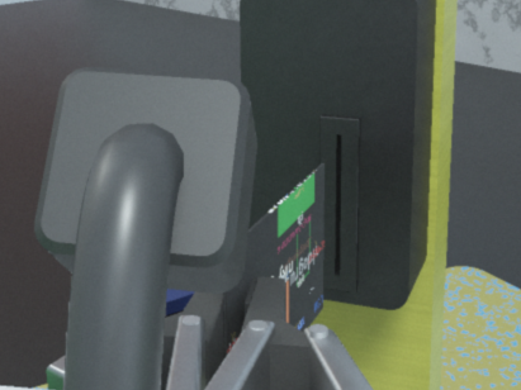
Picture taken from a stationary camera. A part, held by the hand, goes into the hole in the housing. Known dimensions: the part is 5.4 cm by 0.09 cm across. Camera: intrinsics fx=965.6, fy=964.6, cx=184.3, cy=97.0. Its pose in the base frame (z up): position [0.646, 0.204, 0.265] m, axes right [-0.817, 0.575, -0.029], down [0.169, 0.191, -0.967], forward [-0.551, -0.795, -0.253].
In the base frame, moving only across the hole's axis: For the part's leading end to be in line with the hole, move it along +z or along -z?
+z
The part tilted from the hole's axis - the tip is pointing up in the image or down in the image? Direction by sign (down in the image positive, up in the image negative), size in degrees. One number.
1
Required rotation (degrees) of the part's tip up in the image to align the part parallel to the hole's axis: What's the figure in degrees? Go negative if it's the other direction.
1
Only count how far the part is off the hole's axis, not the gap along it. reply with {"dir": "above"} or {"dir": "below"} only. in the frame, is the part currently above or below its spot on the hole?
{"dir": "below"}
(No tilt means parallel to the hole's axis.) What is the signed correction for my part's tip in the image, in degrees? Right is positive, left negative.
-2°
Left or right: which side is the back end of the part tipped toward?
Left
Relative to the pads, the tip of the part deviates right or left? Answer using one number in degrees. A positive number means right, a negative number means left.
14
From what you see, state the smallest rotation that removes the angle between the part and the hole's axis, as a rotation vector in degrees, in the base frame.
[-1, 1, 2]
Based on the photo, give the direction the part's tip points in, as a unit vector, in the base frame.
[-0.87, -0.49, -0.02]
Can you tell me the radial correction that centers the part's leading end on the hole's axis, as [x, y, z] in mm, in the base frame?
[-0.2, 0.4, 4.4]
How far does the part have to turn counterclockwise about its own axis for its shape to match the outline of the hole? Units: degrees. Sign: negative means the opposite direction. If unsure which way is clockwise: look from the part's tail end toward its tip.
0
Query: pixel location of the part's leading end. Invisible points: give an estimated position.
(322, 236)
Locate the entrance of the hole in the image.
(338, 206)
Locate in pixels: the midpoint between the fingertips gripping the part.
(246, 313)
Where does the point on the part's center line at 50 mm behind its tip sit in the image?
(272, 293)
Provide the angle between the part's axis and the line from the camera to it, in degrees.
28 degrees
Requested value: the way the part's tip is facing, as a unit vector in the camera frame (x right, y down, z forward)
[0.43, -0.22, 0.87]
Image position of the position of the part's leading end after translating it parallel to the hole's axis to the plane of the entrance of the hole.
(336, 217)
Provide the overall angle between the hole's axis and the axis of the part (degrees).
2 degrees
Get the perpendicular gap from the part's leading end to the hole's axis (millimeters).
4 mm
